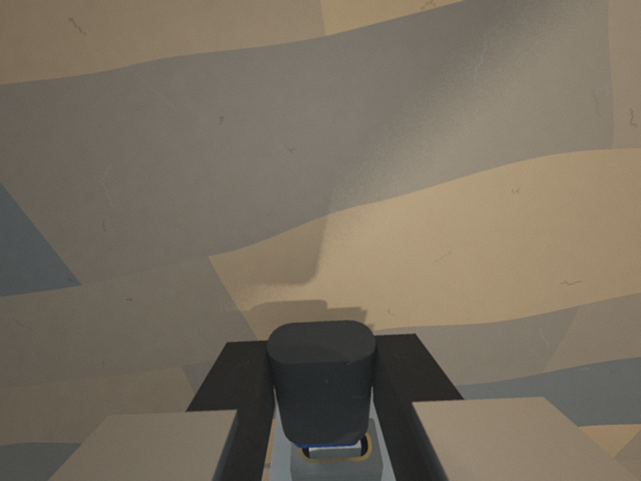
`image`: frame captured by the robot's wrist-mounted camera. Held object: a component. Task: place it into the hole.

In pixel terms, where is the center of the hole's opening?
[334, 443]
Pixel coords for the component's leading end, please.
[325, 433]
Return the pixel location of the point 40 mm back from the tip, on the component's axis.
[321, 351]
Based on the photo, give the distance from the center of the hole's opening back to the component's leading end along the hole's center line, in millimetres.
7 mm
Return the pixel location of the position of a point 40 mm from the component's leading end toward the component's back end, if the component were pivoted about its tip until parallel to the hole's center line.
[321, 351]
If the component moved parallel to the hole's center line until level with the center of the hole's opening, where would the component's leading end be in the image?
[326, 445]
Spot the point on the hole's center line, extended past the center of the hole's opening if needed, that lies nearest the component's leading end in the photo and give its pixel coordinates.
[334, 432]
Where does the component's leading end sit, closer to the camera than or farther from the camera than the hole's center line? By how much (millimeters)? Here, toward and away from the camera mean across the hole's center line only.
closer, 1 mm
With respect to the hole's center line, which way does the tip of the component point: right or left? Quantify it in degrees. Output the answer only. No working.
0 degrees
